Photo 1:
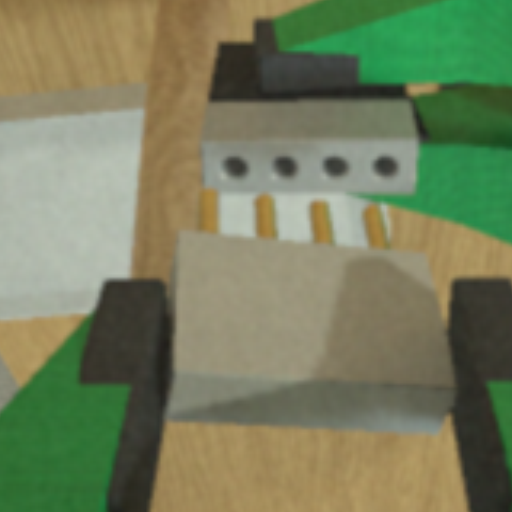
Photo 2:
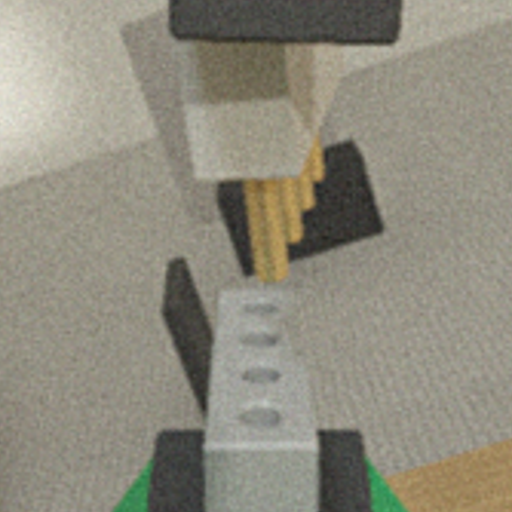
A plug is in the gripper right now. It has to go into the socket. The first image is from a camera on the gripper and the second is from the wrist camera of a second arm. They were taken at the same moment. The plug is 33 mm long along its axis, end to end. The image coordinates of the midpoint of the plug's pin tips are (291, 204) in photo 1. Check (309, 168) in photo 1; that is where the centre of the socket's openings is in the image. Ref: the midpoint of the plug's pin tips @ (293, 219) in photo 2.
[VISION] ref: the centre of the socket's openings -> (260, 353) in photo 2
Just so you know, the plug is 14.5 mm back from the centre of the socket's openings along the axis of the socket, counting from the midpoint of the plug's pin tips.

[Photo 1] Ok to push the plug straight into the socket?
Not yet. Swing the plug's rear end 5 degrees left and 7 degrees to the near side, pivoting on its leading end. Turn it 12 degrees counterclockwise, as seen from its rear end. Move the plug 3 mm right and 4 mm to the far side. Then guide it straight in.
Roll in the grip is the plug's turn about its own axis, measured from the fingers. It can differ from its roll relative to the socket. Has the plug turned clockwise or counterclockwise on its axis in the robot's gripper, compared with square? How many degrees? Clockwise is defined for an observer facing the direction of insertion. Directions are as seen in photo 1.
Clockwise, 13 degrees
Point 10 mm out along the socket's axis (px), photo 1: (309, 206)
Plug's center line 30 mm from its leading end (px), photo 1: (311, 382)
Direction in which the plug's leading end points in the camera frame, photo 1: [-0.10, -0.56, 0.82]
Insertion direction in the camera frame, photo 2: [0.00, 0.95, 0.31]
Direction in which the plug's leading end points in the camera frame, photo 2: [0.12, 0.91, 0.39]
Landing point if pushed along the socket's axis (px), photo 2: (292, 342)
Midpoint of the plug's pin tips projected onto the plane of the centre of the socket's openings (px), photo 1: (292, 149)
